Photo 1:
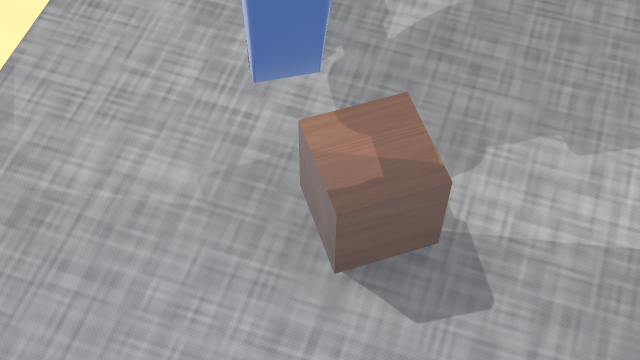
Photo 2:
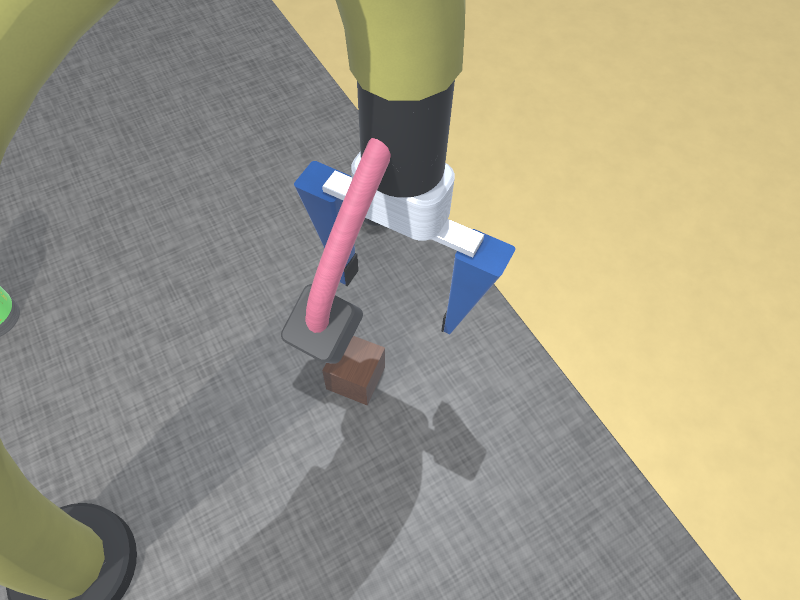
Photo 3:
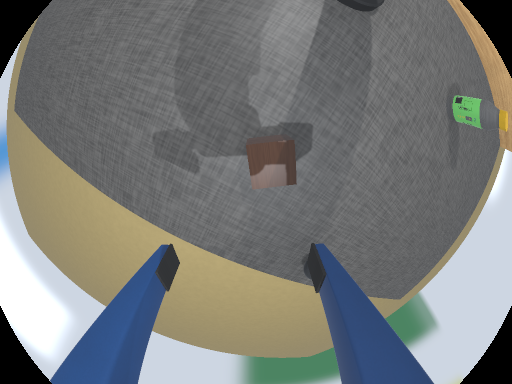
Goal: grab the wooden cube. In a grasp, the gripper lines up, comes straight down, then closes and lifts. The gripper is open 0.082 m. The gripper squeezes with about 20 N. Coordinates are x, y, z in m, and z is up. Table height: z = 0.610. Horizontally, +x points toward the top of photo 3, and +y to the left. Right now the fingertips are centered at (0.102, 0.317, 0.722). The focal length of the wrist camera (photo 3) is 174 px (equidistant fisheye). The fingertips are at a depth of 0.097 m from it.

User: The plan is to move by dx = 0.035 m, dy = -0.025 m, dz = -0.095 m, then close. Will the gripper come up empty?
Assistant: No.

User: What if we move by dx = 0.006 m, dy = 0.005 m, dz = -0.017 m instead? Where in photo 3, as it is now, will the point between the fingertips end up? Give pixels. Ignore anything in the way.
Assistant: (233, 230)

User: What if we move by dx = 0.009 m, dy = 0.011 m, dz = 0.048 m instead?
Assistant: (203, 324)
